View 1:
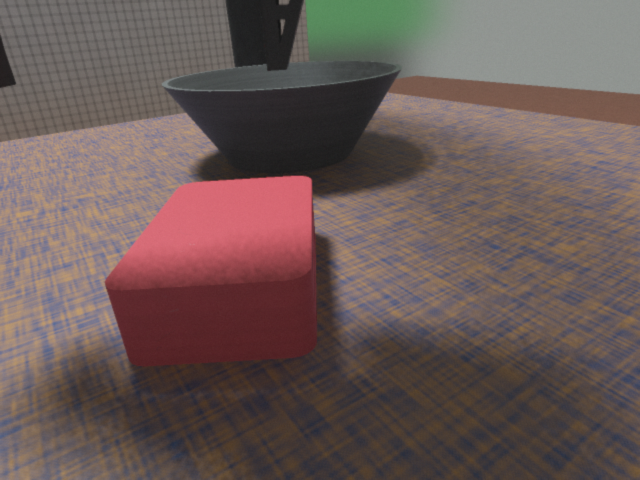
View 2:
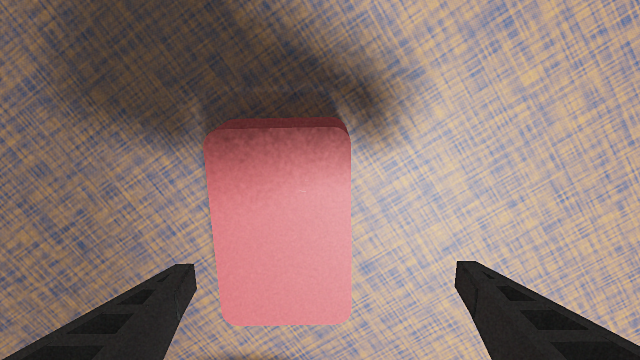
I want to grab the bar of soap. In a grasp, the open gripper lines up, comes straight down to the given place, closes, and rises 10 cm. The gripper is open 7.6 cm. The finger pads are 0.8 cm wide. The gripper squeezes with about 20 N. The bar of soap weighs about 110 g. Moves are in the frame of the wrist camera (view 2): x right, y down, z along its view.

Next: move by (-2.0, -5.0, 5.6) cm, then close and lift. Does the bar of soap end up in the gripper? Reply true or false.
true

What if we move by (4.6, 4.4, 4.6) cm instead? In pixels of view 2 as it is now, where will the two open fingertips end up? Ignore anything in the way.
(343, 357) and (530, 356)

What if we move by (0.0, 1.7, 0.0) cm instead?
(195, 333) and (455, 331)

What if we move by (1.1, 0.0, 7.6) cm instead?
(267, 238) and (425, 237)

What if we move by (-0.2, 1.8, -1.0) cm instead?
(175, 350) and (458, 348)

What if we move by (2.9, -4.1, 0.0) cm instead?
(294, 137) and (555, 134)

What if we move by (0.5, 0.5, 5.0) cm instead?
(243, 259) and (426, 257)

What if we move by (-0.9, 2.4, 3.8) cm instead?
(202, 314) and (398, 312)

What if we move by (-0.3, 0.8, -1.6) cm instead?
(165, 323) and (466, 320)
